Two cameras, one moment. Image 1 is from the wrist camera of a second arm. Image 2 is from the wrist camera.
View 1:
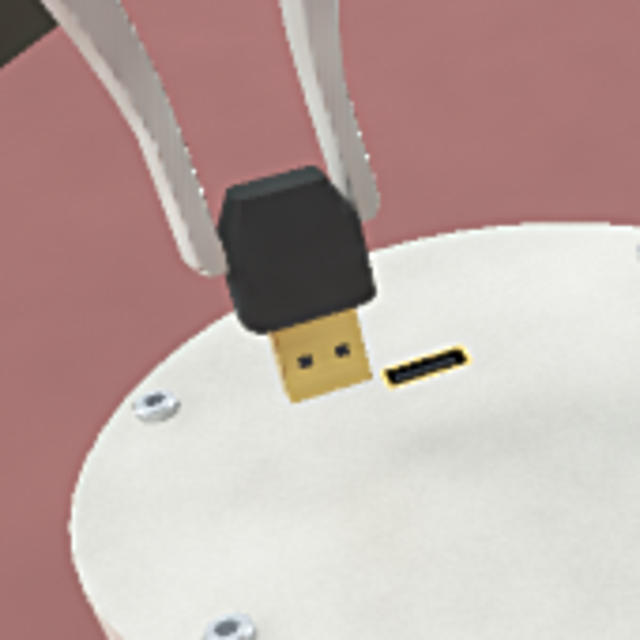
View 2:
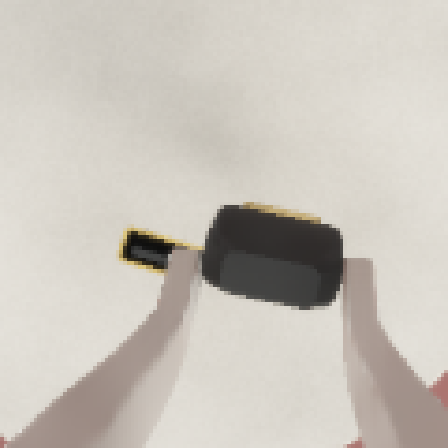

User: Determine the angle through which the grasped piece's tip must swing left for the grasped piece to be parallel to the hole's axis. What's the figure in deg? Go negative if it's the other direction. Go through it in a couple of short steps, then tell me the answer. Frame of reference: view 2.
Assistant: Tip at (279, 222)
20 mm back along its center line: (273, 258)
If it were straight, that would be at (285, 250)
The difference has a component of 11.6 px left
At about 7.37 px/mm, that's 11.6 / 7.37 = 1.6 mm
Its back end leans asin(1.6 / 20) = 5° that way, so its tip points right
So: 5
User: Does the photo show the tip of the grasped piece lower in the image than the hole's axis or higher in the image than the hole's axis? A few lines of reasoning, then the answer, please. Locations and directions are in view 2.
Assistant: Tip at (279, 222), hole at (161, 254)
Gap along the axis ≈ 9.6 mm
Pushed straight in, it lands at (277, 210)
Its miss has a component of 43.0 px up in the image
Scale that way ≈ 6.02 px/mm
Offset = 43.0 / 6.02 = 7.1 mm
So: Higher
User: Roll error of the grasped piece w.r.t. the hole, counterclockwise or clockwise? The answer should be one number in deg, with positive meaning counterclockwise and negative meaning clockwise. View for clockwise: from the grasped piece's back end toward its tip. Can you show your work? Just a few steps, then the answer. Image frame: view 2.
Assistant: Across its tip, its midline runs from (241, 213) to (317, 230)
Matched to the hole, that would run from (242, 210) to (316, 233)
So it's rolled about 6° counterclockwise
So: 6
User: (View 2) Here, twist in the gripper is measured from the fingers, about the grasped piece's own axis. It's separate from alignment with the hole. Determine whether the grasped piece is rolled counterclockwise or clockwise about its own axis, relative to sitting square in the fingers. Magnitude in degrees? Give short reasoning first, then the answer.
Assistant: Across its tip, its midline runs from (241, 213) to (317, 230)
Square in the fingers, that would run from (240, 219) to (318, 224)
So it's rolled about 9° clockwise
So: 9 degrees clockwise
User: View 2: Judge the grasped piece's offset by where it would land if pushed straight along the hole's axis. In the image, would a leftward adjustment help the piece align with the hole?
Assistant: Yes
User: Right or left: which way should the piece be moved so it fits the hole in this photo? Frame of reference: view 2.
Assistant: left
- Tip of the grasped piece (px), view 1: (328, 386)
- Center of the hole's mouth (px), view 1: (426, 366)
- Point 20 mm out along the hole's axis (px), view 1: (394, 250)
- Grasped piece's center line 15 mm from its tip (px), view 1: (303, 288)
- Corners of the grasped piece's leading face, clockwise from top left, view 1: (283, 392), (363, 367), (373, 380), (292, 405)
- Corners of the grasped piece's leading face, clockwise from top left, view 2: (244, 200), (321, 216), (314, 243), (238, 227)
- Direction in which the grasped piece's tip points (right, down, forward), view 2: [0.03, -0.25, 0.97]
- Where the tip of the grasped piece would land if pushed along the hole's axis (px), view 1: (346, 441)
